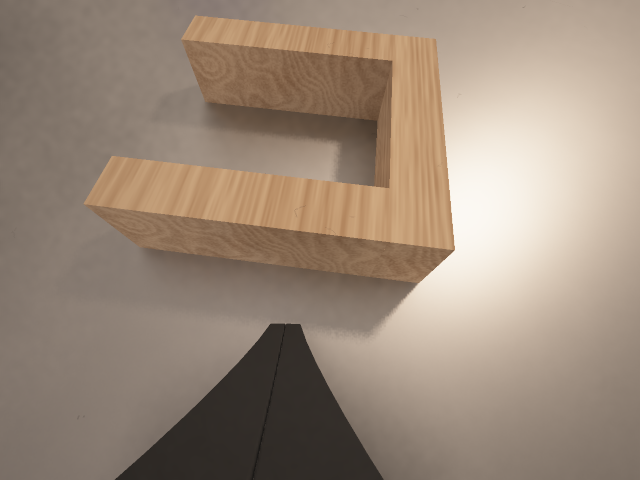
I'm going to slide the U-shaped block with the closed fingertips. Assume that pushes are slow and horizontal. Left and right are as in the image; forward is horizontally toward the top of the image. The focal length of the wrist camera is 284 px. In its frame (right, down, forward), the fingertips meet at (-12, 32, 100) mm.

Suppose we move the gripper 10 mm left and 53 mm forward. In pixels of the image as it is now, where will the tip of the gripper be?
(270, 204)

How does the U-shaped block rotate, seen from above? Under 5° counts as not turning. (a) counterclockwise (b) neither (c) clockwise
c

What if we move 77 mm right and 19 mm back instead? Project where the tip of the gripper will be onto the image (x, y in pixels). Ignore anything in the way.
(519, 392)

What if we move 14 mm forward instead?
(287, 293)
